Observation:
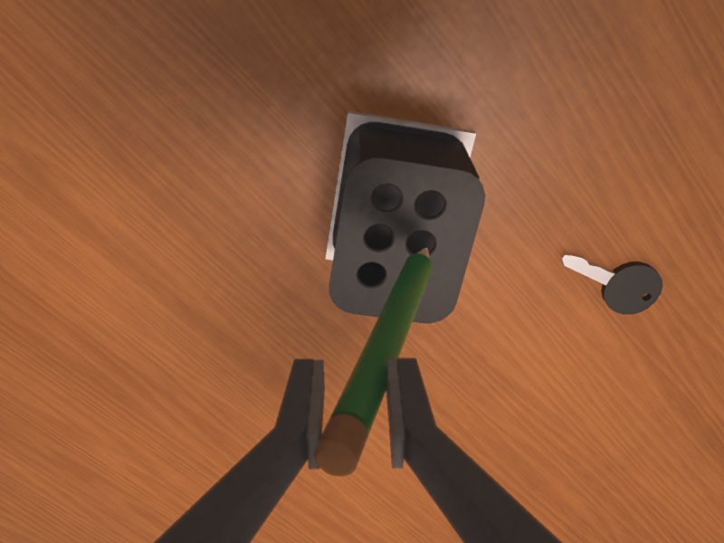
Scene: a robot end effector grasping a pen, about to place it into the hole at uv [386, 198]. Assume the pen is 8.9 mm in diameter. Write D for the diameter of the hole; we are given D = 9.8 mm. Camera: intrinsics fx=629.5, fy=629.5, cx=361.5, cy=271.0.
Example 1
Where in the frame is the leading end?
(426, 248)
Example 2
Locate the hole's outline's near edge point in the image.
(384, 185)
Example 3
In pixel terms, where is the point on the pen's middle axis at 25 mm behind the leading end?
(411, 282)
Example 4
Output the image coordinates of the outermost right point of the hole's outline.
(401, 196)
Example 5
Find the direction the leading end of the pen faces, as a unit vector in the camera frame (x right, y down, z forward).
[0.27, -0.44, 0.86]
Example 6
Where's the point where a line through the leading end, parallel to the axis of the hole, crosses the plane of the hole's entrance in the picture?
(424, 240)
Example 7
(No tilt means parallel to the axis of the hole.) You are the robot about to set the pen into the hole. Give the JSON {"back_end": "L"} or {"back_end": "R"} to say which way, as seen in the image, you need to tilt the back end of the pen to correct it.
{"back_end": "R"}
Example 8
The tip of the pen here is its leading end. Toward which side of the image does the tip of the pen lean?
Right
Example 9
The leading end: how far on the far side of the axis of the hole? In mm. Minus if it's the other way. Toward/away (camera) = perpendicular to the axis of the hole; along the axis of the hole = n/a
18
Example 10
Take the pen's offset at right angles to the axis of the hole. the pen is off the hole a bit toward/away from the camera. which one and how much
away, 18 mm
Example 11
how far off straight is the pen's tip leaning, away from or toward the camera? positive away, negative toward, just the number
+5.2°
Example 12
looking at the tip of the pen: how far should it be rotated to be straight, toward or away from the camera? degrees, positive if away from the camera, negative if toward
-5.2°
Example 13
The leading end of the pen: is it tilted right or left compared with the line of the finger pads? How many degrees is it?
16.1° right
